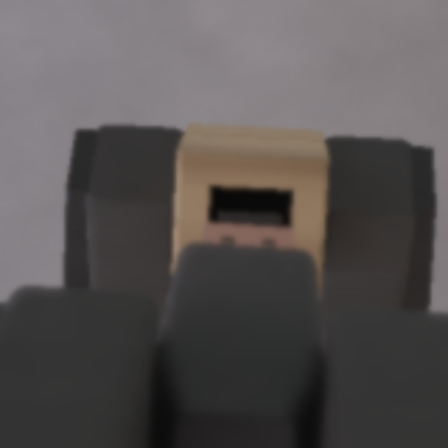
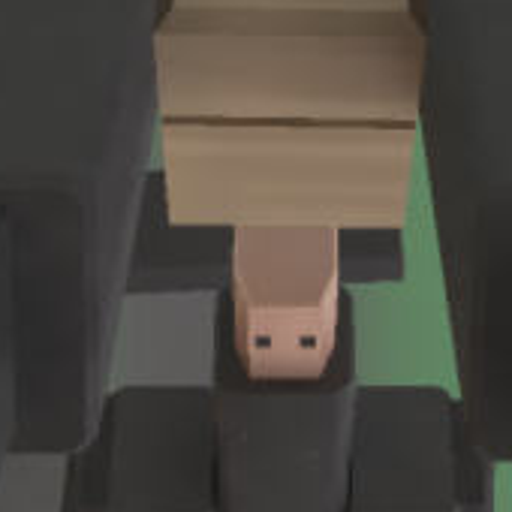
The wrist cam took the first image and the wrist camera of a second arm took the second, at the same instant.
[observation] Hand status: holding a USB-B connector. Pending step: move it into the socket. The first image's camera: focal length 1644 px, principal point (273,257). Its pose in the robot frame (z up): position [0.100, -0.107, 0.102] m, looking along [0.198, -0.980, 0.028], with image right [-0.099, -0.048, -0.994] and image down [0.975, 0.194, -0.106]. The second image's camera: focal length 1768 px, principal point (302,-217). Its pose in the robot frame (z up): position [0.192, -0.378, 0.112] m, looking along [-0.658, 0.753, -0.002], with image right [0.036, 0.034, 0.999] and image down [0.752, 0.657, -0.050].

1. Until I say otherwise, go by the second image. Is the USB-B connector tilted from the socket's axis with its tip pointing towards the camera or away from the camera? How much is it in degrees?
away, 4°
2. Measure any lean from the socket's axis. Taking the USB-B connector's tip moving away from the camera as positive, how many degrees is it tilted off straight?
4°
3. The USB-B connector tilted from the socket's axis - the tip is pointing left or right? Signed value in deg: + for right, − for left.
0
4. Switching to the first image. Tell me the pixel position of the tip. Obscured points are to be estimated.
(246,264)
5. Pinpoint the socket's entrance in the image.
(249,225)
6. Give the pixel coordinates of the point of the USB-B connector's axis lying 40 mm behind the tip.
(235,424)
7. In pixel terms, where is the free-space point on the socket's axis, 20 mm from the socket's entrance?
(246,265)
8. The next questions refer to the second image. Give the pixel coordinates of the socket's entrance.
(288,130)
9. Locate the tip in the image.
(285,261)
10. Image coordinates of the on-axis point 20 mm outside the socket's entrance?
(285,263)
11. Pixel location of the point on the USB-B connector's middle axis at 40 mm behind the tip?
(281,483)
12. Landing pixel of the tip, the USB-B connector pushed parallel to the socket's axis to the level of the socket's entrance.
(288,130)
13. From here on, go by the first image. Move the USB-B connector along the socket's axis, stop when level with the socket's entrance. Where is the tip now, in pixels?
(249,225)
